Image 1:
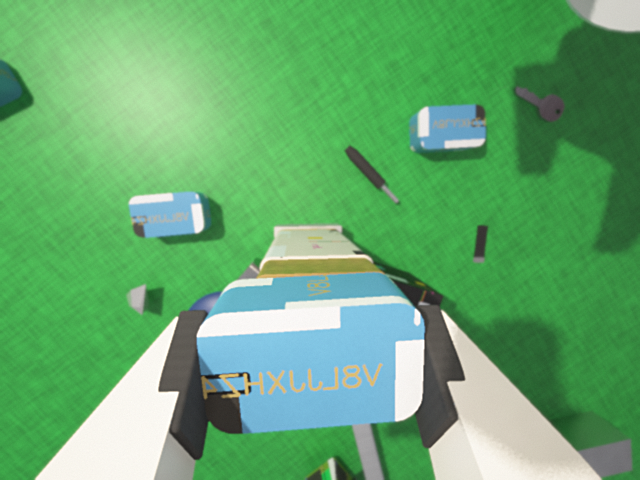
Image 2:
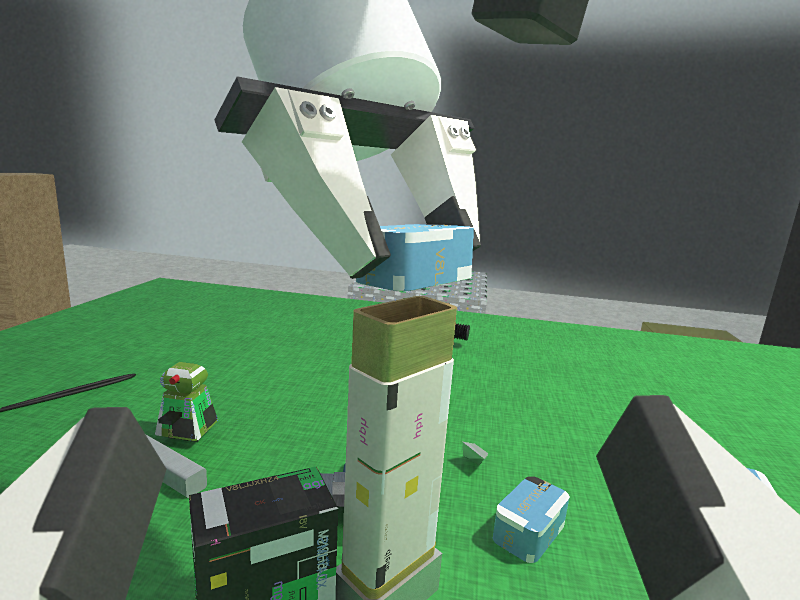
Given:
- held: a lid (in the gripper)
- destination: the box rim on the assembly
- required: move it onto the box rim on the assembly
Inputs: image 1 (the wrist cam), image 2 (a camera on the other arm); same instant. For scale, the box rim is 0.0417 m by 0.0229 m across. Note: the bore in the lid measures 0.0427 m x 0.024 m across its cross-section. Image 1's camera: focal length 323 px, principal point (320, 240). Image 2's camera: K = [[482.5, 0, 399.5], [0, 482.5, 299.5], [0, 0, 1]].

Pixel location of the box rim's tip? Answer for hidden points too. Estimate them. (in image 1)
(322, 308)

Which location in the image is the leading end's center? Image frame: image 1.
(310, 324)

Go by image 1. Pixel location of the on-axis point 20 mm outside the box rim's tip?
(328, 336)

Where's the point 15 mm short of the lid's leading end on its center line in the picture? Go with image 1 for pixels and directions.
(313, 354)

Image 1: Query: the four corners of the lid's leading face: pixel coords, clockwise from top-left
(219, 280), (395, 270), (394, 364), (229, 376)

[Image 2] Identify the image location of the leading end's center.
(415, 279)

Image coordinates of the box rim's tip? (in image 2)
(406, 308)

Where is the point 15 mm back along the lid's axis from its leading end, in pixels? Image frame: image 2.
(416, 243)

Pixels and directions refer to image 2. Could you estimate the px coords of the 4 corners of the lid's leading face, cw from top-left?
(349, 281), (426, 269), (476, 277), (401, 292)

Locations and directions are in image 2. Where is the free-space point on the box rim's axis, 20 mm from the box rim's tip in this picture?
(410, 261)

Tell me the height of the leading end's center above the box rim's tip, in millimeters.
11.8

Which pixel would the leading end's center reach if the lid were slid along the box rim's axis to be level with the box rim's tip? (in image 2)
(413, 307)

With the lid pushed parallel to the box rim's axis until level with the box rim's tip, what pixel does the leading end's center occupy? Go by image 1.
(309, 309)

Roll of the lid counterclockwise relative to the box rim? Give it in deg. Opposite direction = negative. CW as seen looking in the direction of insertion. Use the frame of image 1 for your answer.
2

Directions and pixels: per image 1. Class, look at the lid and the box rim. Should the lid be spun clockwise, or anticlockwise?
clockwise

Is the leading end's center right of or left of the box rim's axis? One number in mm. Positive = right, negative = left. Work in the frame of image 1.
-4.0

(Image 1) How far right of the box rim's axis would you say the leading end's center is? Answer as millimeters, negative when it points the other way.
-4.0

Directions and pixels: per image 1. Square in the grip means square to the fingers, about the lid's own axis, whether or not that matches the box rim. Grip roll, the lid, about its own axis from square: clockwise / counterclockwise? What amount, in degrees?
2 deg counterclockwise

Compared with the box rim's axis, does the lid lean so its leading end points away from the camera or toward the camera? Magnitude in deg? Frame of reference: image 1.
4 deg toward

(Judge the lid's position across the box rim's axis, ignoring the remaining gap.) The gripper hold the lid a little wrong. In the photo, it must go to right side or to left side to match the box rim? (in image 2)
Left side

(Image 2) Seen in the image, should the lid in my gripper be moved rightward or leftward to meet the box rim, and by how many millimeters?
Leftward, 2.7 mm
